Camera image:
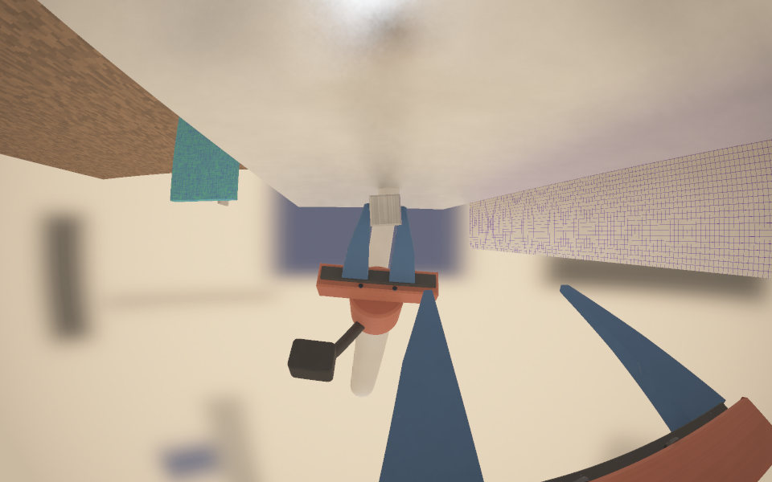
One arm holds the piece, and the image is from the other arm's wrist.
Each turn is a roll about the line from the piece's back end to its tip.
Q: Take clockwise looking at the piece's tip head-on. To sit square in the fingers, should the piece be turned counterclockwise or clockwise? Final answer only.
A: clockwise

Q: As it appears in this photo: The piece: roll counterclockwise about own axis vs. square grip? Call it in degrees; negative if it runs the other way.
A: 8

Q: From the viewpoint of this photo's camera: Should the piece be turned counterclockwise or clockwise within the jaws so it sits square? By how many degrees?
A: clockwise, 8 degrees
